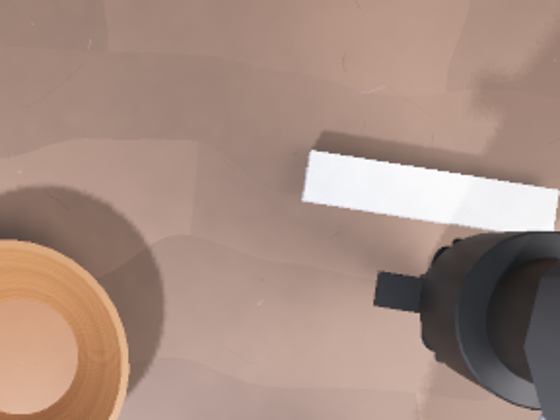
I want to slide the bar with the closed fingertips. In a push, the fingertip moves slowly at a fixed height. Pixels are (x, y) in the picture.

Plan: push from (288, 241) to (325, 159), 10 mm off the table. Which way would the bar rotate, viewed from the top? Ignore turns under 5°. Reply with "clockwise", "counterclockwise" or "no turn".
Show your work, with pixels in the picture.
In the picture, it goes mostly up.
The center of mass is at (428, 195).
The push's line passes left of the center of mass.
Pushing up, left of the center of mass, turns it clockwise.
Answer: clockwise
